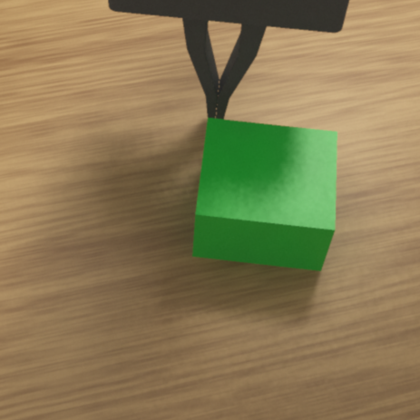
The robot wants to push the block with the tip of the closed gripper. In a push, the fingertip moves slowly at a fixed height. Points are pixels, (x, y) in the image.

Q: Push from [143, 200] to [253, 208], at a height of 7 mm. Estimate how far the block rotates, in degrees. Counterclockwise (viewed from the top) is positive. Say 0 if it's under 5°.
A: 0

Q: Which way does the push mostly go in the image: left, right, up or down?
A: right
